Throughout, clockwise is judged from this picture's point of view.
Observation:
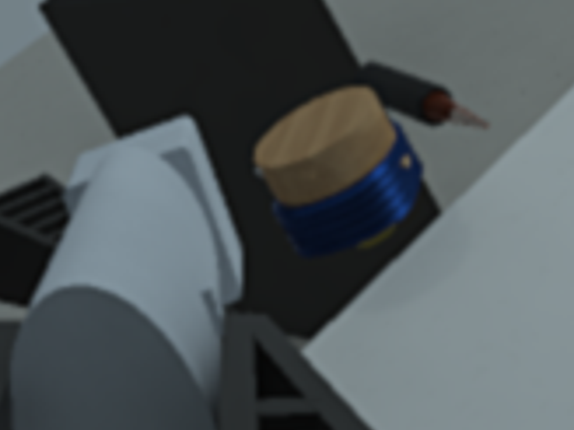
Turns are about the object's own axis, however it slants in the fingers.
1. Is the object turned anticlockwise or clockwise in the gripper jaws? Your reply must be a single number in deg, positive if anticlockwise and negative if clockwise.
+19
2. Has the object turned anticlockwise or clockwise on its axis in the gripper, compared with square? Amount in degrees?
anticlockwise, 19°
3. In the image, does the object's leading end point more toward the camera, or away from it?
away
